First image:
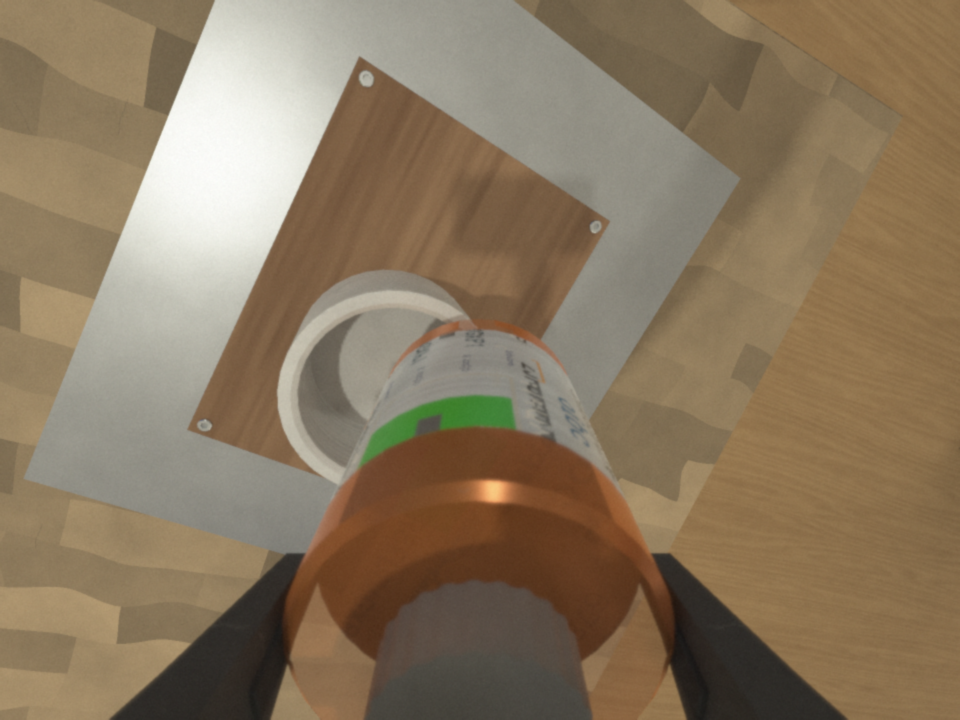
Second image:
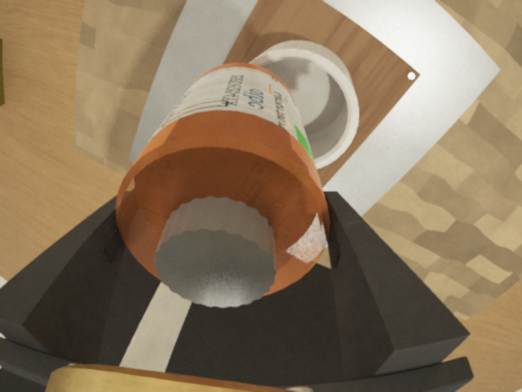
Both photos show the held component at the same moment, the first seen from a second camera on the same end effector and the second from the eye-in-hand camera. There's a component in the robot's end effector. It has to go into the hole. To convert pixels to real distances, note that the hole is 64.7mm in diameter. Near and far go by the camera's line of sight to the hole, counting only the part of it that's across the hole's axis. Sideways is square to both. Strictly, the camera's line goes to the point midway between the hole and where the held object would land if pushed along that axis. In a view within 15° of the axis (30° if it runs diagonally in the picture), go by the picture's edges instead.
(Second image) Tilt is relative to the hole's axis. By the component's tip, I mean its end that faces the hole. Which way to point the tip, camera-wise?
Toward the camera.

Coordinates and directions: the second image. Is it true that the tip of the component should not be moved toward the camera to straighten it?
No

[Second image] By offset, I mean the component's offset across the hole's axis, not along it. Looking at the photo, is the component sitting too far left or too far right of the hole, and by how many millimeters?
Too far left, 25 mm

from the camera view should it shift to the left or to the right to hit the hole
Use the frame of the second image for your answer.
to the right

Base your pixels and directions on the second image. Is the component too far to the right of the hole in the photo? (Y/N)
N

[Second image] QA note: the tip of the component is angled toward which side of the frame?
Left
